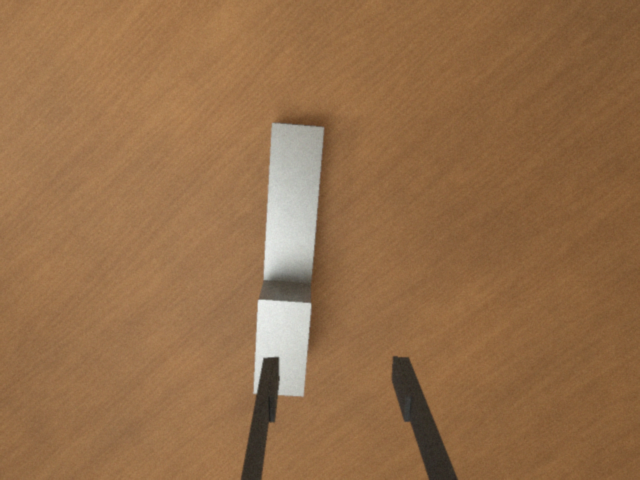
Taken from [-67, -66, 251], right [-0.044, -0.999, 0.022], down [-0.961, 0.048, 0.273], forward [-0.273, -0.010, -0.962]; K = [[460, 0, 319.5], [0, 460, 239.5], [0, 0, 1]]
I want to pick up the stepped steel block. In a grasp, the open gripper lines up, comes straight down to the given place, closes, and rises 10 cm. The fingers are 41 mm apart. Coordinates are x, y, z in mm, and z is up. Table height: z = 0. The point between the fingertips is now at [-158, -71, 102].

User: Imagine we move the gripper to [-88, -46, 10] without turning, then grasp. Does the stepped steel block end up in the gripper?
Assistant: No

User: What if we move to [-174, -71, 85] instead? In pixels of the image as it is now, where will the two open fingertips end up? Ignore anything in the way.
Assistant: [284, 380] and [384, 380]

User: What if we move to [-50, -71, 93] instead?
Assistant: [258, 54] and [386, 56]

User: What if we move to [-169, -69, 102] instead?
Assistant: [277, 393] and [387, 393]

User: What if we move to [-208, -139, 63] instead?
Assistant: [434, 409] and [519, 408]
